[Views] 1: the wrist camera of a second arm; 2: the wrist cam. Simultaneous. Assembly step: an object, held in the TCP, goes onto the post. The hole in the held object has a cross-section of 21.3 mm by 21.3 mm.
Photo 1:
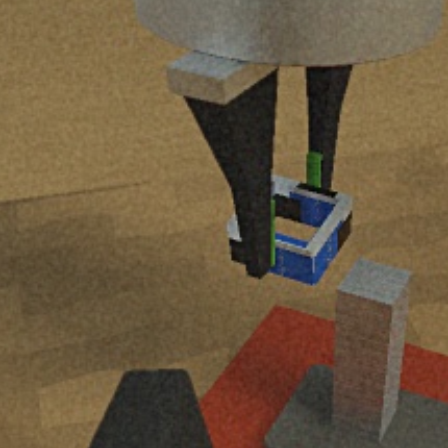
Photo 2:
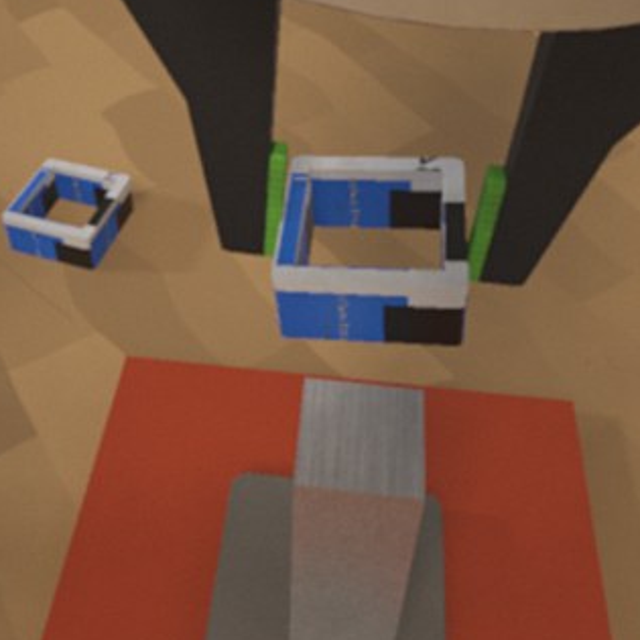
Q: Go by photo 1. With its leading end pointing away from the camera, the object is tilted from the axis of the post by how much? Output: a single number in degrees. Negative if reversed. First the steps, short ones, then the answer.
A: Leading end at [292, 245]
10 mm back along its center line: [291, 219]
If it were straight, that would be at [292, 217]
The difference has a component of 1.7 px closer to the camera
At about 1.9 px/mm, that's 1.7 / 1.9 = 0.9 mm
Its top leans asin(0.9 / 10) = 5° that way, so its leading end points farther from the camera
Answer: 5
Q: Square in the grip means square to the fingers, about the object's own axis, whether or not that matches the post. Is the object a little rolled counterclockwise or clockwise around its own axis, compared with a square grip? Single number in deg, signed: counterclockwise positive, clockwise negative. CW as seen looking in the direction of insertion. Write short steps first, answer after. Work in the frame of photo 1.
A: Across its leading end, its midline runs from [251, 233] to [334, 258]
Square in the fingers, that would run from [251, 233] to [334, 257]
So it's rolled about 1° clockwise
Answer: -1
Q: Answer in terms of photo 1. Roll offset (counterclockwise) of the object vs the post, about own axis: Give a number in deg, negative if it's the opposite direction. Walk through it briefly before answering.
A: Across its leading end, its midline runs from [251, 233] to [334, 258]
Matched to the post, that would run from [251, 233] to [334, 257]
So it's rolled about 1° clockwise
Answer: -1
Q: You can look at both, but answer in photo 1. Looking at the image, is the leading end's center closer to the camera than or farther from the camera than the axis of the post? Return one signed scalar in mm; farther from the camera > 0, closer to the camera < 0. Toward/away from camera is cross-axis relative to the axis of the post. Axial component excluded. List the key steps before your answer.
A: Photo 1: leading end at [292, 245], post at [375, 280]
Photo 2: leading end at [373, 275], post at [361, 435]
Let g be the gap along the axis, d the offset away from photo 1's camera, and s the offset to the right in photo 1
s ≈ -24.9 mm
In photo 1 it looks 8.6 mm out along the axis: 0.79 g + 0.61 d + 0.04 s = 8.6
In photo 2 it looks -0.9 mm across the axis (right is positive): 0.9 d + 0.43 s = -0.9
Solving: g = 3.7 mm, d = 10.9 mm
Answer: 10.9
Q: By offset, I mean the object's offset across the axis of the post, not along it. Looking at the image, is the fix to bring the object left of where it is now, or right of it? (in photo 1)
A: The fix is to bring it right.
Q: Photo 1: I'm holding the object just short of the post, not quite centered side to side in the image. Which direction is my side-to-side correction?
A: Rightward.
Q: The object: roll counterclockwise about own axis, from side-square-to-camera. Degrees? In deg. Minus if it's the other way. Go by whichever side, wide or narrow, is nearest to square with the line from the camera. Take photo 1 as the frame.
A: -28
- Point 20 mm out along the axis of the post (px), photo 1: [379, 223]
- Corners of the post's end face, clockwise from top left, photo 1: [358, 257], [412, 272], [392, 305], [336, 289]
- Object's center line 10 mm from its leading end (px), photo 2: [372, 230]
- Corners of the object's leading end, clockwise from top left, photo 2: [298, 213], [459, 217], [464, 348], [278, 338]
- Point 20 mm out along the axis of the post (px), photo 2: [371, 345]
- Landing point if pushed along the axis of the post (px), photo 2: [371, 291]
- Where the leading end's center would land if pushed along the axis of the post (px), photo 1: [292, 256]
